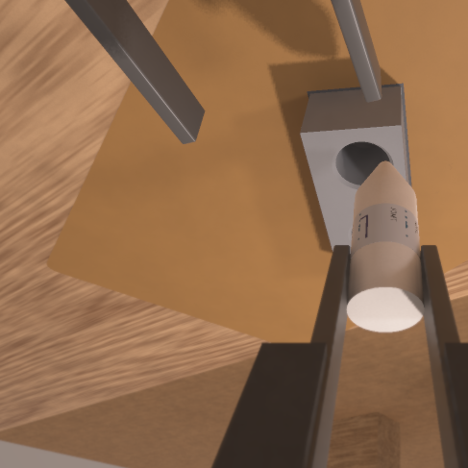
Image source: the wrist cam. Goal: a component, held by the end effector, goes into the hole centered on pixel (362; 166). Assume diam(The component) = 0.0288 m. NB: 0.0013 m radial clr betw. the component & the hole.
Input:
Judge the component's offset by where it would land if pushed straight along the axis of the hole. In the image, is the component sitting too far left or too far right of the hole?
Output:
Right
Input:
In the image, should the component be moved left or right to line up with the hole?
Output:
Left
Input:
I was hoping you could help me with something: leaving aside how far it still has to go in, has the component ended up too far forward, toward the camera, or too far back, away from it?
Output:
forward
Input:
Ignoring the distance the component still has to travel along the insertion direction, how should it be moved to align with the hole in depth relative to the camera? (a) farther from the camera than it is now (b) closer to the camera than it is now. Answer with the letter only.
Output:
a
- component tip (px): (385, 166)
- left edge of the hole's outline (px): (335, 164)
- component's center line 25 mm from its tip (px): (385, 199)
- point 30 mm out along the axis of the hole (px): (359, 202)
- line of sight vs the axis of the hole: 38°
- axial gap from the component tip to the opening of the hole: 23.5 mm
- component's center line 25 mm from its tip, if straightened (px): (384, 199)
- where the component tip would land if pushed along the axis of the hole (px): (386, 139)
